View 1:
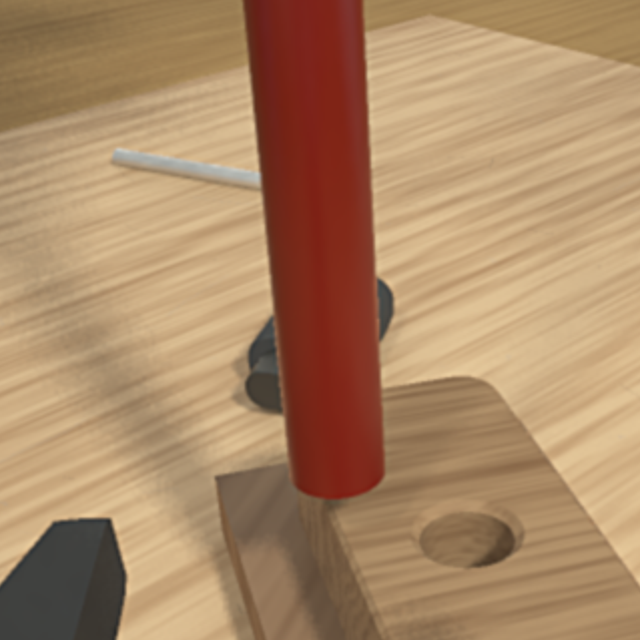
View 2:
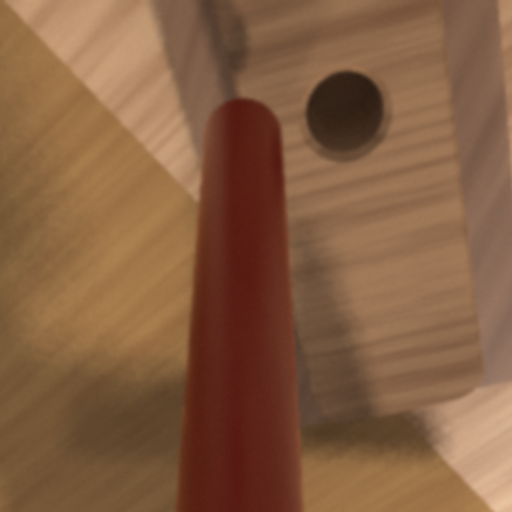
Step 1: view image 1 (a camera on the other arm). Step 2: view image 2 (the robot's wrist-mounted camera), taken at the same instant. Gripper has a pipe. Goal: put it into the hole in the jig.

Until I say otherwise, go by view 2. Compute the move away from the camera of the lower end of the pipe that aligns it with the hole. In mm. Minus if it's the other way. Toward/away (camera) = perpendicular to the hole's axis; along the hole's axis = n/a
2.1
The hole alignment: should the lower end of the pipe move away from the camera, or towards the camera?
Away
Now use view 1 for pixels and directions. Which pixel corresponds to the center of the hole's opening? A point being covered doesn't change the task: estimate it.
(467, 532)
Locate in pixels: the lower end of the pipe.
(337, 472)
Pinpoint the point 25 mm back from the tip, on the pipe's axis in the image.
(323, 274)
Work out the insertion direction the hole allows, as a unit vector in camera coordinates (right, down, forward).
[0.01, 0.82, 0.57]
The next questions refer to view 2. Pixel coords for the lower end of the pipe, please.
(243, 139)
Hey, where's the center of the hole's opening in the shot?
(345, 115)
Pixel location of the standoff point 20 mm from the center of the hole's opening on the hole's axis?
(355, 172)
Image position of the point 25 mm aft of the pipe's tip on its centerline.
(242, 218)
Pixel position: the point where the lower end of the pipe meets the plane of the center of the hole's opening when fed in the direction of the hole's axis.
(243, 113)
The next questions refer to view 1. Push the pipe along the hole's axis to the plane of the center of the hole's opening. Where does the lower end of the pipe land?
(342, 536)
